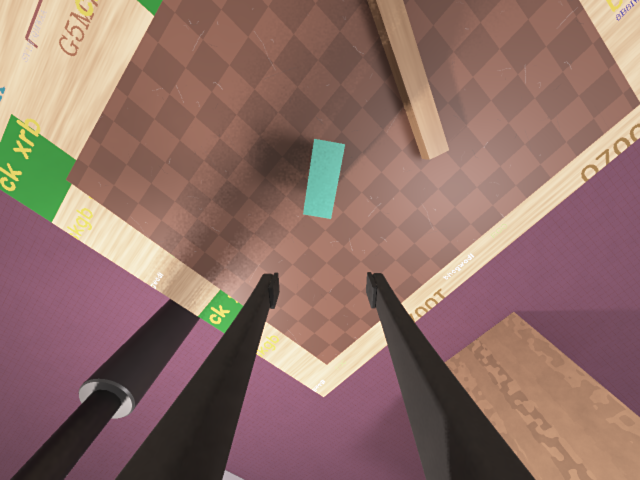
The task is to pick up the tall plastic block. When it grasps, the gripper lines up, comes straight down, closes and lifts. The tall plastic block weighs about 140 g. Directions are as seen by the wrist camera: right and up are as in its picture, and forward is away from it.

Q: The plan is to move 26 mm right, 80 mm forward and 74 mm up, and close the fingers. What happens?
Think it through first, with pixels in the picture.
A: Open fingertips: (323, 182) and (378, 182)
Their height above the table: 89 mm
Way in: a finger hits the tall plastic block at (323, 194).
Answer: A finger hits the tall plastic block on the way in.
